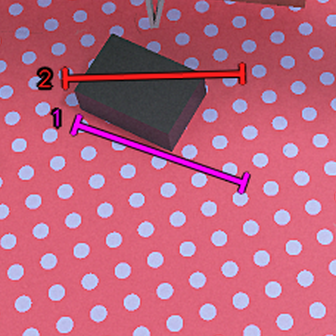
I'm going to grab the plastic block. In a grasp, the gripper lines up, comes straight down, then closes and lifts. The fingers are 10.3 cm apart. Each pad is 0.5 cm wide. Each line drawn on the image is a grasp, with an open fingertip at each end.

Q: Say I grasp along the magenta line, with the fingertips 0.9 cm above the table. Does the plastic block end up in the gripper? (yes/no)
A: no
